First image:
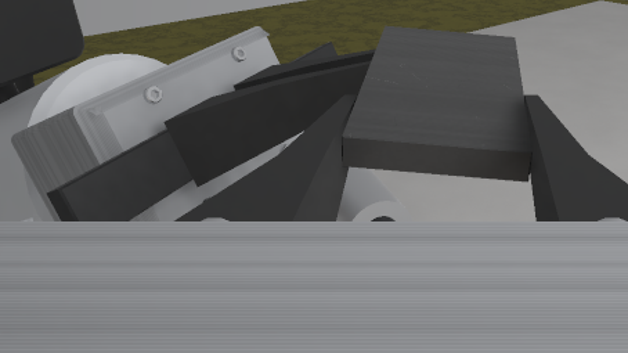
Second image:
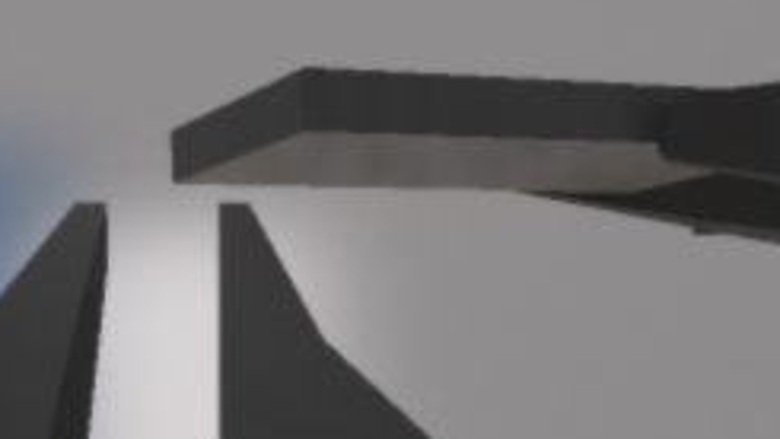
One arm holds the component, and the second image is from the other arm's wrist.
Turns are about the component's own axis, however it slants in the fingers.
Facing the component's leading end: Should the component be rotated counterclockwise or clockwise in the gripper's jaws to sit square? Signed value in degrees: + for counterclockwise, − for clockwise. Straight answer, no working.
-5
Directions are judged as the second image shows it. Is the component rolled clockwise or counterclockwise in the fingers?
counterclockwise
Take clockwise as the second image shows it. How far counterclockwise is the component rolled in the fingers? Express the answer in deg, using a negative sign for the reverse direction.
5
